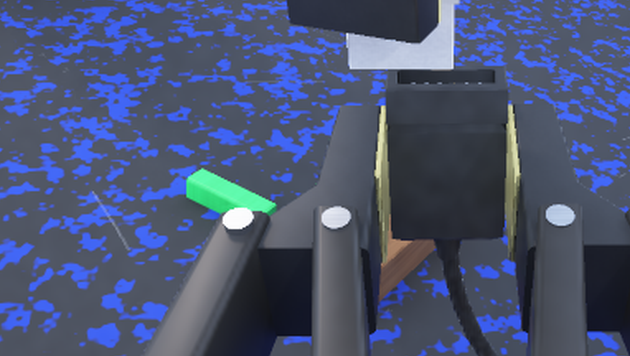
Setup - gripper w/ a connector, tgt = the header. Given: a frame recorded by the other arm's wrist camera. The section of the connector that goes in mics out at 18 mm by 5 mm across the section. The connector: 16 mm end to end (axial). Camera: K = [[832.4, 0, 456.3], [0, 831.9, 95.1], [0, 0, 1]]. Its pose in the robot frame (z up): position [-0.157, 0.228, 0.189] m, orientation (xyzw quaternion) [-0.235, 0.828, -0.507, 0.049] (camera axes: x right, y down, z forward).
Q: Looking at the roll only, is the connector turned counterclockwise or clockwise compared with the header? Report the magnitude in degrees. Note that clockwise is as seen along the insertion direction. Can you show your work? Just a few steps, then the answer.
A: Across its leading end, its midline runs from [350, 61] to [453, 61]
Matched to the header, that would run from [350, 61] to [453, 61]
So it's rolled about 0°
Final answer: 0°

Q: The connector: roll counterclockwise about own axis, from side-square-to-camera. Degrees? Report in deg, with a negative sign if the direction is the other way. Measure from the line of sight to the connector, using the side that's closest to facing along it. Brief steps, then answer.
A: Across its leading end, its midline runs from [350, 61] to [453, 61]
Square to the camera, that would run from [350, 63] to [453, 59]
So it's rolled about 4° clockwise
Final answer: -4

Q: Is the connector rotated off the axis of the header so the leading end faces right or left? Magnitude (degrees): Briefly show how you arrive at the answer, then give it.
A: Leading end at [402, 61]
10 mm back along its center line: [400, 14]
If it were straight, that would be at [400, 8]
The difference has a component of 0.2 px right
At about 5.96 px/mm, that's 0.2 / 5.96 = 0.0 mm
Its tail end leans asin(0.0 / 10) = 0° that way
Final answer: 0°

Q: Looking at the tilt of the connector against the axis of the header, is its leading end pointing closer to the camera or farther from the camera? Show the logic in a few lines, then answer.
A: Leading end at [402, 61]
10 mm back along its center line: [400, 14]
If it were straight, that would be at [400, 8]
The difference has a component of 5.1 px closer to the camera
At about 2.29 px/mm, that's 5.1 / 2.29 = 2.2 mm
Its tail end leans asin(2.2 / 10) = 13° that way, so its leading end points farther from the camera
Final answer: farther

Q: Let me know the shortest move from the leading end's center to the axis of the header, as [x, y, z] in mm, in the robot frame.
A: [-3.1, -10.8, 1.1]

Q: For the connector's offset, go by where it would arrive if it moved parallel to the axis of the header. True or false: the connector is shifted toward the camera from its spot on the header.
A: True

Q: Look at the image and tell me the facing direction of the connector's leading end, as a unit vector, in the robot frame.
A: [-0.03, -0.25, -0.97]

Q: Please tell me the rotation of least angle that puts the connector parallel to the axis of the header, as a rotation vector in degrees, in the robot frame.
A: [11, 6, -2]

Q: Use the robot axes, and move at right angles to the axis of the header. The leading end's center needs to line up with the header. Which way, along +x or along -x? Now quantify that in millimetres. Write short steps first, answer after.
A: Move right ≈ 8.0 mm, along [-0.87, -0.48, 0.16]
Move farther from the camera ≈ 8.0 mm, along [0.48, -0.88, -0.02]
x: 8.0 × -0.87 + 8.0 × 0.48 = -3.1 mm
Final answer: 3.1 mm -x
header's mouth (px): [446, 76]
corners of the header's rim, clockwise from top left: [397, 70], [495, 69], [497, 83], [396, 84]
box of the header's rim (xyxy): [396, 69, 497, 84]
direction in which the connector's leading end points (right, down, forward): [-0.01, 0.75, 0.66]
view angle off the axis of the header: 63°
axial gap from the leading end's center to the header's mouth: 7.2 mm
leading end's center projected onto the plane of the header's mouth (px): [403, 97]
